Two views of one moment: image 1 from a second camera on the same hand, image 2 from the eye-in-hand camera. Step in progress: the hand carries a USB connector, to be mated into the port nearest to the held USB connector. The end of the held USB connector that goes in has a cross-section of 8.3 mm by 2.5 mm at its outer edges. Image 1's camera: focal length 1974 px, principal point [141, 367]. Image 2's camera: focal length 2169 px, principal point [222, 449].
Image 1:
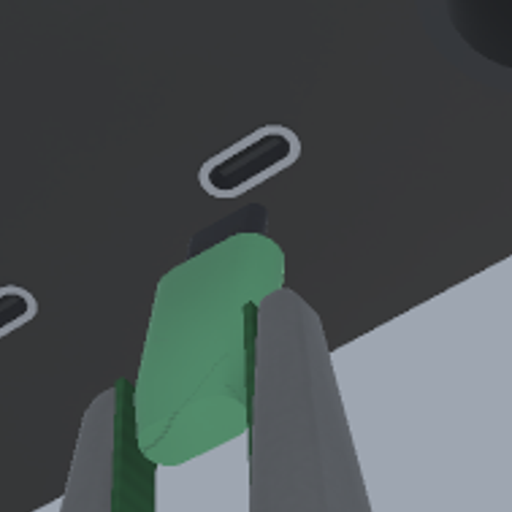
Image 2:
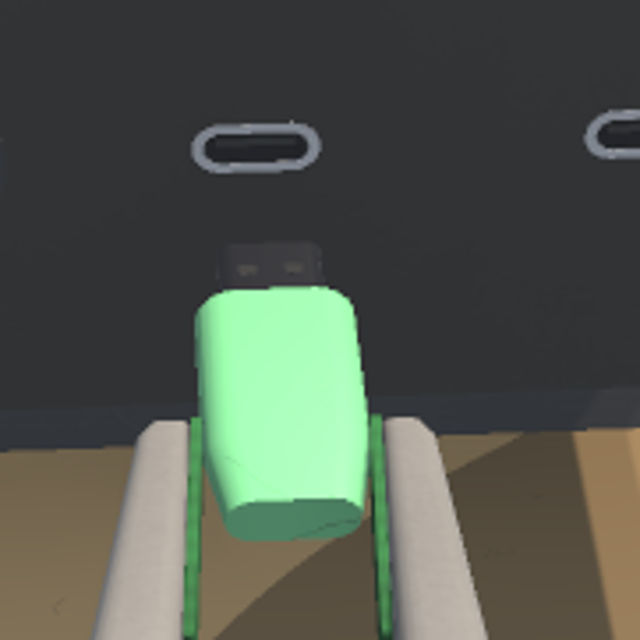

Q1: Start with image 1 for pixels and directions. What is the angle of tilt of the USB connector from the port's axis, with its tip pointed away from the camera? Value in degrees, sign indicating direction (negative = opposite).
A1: +1
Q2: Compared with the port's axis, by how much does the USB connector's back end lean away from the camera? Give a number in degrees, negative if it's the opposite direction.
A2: -1
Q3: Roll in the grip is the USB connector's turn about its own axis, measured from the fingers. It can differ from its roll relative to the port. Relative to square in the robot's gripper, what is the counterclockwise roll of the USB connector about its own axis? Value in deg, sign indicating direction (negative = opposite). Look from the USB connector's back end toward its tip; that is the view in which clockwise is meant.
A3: -1
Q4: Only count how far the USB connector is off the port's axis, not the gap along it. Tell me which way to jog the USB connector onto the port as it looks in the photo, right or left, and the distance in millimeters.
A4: Right, 1 millimeter
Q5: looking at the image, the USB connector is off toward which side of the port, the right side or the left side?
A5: the left side
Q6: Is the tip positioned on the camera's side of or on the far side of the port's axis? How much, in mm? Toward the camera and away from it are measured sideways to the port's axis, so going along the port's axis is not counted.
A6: 1 mm to the camera's side
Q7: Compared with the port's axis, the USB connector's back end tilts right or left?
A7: Left
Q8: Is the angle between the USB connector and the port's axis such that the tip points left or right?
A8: Right
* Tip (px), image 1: [228, 227]
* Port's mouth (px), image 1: [249, 162]
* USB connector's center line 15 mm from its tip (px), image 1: [211, 329]
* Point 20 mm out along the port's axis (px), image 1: [240, 294]
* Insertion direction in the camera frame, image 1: [0.08, -0.65, 0.75]
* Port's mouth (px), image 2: [256, 147]
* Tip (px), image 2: [267, 252]
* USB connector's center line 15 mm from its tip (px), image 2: [280, 387]
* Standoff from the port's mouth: 12 mm
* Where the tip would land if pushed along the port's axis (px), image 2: [262, 162]
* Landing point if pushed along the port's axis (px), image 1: [234, 153]
